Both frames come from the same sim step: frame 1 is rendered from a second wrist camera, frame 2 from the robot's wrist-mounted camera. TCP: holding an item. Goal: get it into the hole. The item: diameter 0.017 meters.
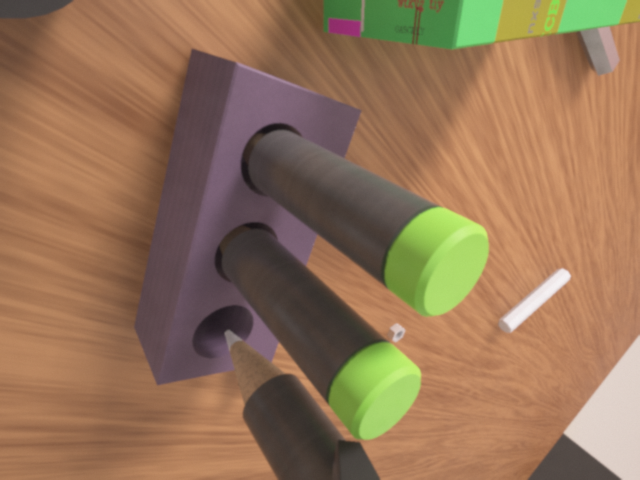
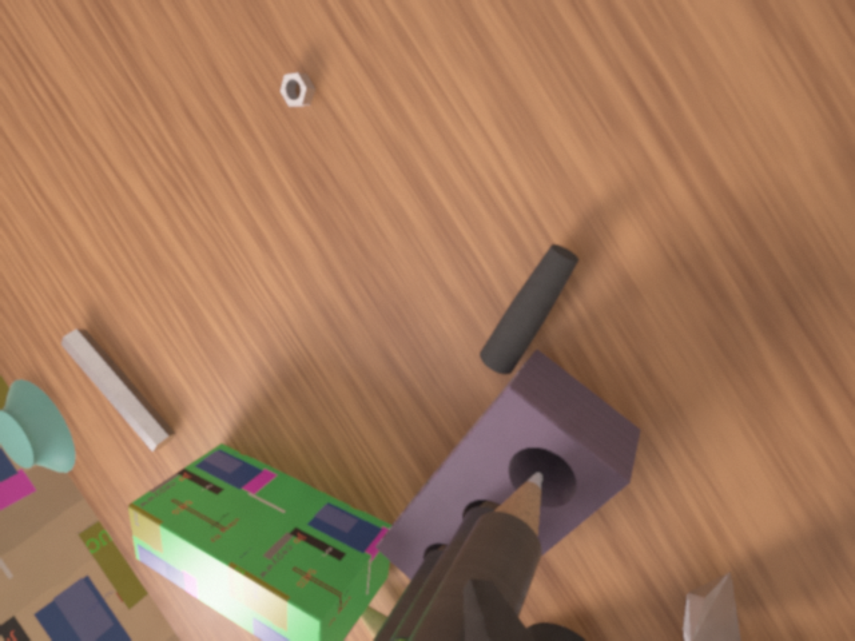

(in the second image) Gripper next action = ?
It's lined up and straight, so push it straight in.
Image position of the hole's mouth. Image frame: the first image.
[224, 332]
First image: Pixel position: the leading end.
[227, 332]
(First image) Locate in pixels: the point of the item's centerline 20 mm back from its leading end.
[257, 377]
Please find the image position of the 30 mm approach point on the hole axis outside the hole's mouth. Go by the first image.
[271, 404]
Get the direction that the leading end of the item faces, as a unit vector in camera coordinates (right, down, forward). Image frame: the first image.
[-0.57, -0.45, 0.68]
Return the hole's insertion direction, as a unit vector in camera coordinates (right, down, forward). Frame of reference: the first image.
[-0.57, -0.45, 0.69]
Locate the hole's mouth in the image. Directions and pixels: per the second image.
[541, 477]
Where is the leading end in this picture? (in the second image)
[538, 475]
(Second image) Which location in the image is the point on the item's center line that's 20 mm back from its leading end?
[517, 519]
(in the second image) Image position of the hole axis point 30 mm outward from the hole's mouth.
[508, 549]
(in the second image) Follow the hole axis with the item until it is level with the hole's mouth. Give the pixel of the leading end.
[538, 474]
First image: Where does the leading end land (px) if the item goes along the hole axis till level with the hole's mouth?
[227, 332]
